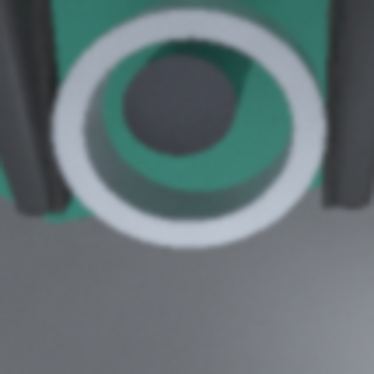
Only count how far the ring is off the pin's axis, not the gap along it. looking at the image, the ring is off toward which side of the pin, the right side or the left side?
the right side
